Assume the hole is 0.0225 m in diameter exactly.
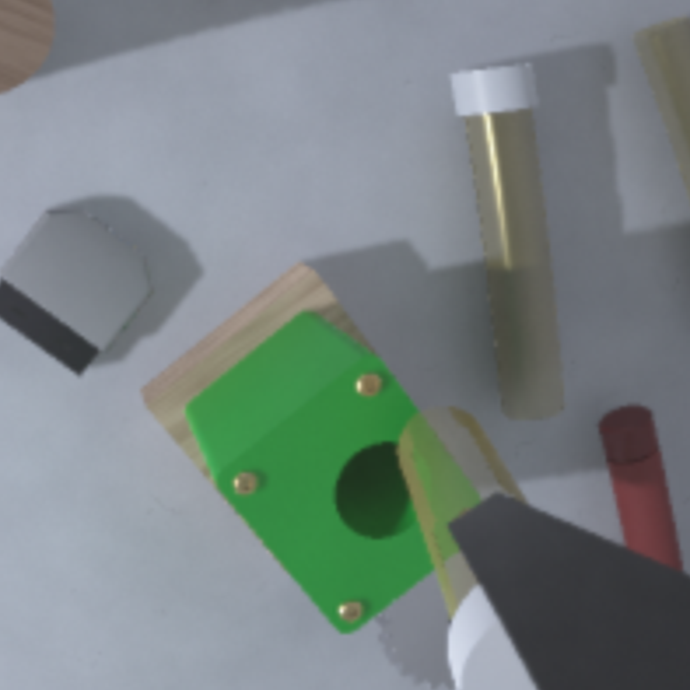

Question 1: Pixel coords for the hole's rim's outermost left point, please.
(334, 492)
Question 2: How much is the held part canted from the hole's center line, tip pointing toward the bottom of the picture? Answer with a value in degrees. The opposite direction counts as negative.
-1
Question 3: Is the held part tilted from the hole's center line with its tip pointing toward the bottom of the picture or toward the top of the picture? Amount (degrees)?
up, 1 degree
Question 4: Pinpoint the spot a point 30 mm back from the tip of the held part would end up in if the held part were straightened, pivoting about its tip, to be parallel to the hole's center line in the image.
(494, 493)
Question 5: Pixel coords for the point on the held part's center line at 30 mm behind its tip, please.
(464, 496)
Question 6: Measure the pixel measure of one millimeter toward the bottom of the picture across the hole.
4.3
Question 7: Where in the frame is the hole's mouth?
(383, 491)
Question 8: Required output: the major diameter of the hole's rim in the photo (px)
102 px
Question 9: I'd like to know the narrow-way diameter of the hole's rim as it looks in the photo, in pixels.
91 px
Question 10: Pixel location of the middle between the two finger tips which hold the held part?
(518, 597)
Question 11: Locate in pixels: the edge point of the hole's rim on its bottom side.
(379, 538)
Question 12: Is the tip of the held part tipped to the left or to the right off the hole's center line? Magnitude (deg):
right, 11 degrees
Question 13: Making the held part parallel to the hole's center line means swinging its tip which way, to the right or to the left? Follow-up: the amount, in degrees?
left, 11 degrees
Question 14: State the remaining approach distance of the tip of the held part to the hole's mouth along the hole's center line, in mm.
6.7 mm
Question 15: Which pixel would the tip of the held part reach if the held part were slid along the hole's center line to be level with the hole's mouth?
(431, 439)
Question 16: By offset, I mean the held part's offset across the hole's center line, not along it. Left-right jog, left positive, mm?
10.2 mm
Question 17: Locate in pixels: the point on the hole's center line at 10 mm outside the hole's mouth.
(397, 506)
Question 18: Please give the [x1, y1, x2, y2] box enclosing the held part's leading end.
[402, 408, 481, 486]
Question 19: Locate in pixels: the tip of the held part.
(441, 447)
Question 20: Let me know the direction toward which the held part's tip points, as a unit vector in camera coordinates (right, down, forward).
[0.15, -0.30, 0.94]
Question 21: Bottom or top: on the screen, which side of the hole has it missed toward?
top
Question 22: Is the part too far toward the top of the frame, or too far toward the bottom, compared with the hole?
Too far toward the top
